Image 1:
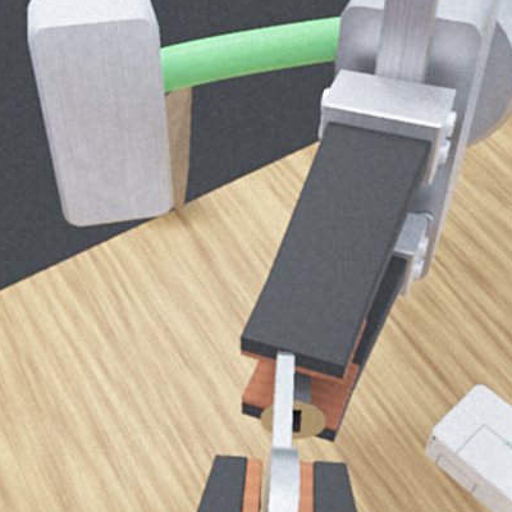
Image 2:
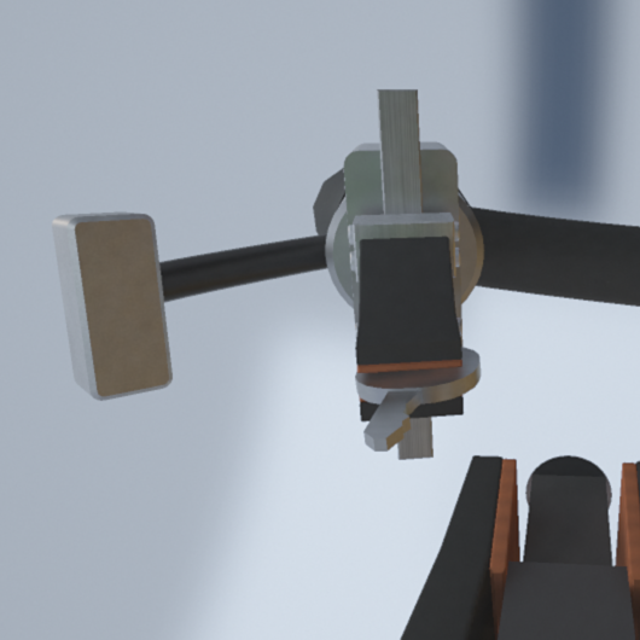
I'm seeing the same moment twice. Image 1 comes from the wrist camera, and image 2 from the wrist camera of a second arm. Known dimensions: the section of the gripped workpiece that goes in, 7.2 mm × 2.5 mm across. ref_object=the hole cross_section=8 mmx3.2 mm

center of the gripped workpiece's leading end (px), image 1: [284, 356]
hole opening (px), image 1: [293, 420]
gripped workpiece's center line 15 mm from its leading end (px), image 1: [281, 432]
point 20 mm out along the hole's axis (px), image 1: [289, 509]
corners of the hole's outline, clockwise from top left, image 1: [285, 408], [302, 409], [300, 432], [284, 431]
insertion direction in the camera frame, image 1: [0.09, -0.73, 0.67]
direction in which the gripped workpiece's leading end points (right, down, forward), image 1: [0.09, -0.72, 0.68]
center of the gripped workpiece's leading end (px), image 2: [380, 445]
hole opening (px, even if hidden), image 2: [568, 494]
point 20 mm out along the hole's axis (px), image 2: [569, 436]
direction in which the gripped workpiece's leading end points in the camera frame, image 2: [-0.08, 0.28, -0.96]
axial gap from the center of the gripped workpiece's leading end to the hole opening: 9.9 mm
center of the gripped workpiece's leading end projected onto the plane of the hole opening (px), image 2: [364, 473]
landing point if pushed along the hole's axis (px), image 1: [287, 312]
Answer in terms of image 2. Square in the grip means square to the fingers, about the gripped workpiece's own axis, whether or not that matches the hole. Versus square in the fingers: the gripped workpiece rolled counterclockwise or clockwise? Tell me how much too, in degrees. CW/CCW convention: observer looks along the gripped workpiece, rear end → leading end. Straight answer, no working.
clockwise, 4°
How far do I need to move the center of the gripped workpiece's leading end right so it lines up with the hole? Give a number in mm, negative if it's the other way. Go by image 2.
31.3
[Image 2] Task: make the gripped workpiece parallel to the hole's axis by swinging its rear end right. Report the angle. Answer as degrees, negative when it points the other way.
1
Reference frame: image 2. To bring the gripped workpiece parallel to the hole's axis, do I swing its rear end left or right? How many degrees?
right, 1°
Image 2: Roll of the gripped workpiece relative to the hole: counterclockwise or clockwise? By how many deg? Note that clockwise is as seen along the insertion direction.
clockwise, 4°
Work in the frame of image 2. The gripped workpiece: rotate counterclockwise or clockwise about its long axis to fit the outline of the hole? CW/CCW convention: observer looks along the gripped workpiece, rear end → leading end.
counterclockwise
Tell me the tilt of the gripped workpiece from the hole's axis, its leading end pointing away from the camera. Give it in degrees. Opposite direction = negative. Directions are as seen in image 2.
0
